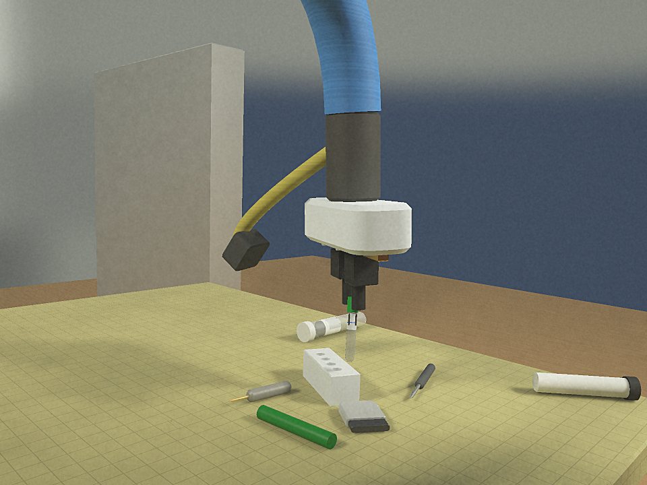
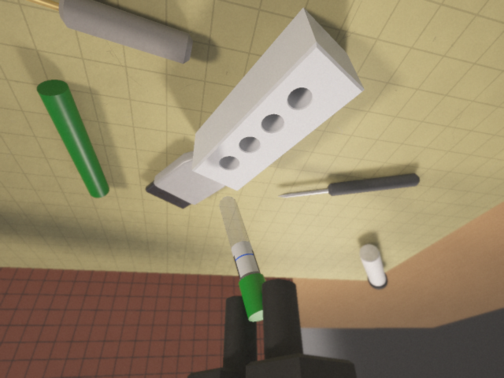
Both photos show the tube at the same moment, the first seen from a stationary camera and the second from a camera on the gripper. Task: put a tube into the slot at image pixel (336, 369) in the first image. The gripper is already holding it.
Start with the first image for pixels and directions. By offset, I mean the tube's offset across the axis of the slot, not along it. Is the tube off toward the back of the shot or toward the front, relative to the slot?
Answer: Toward the front
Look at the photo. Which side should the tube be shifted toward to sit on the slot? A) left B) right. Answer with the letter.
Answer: A
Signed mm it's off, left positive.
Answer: -11.3 mm
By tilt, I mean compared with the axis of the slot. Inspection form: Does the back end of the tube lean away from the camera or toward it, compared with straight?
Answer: The back end leans 15° away from the camera.
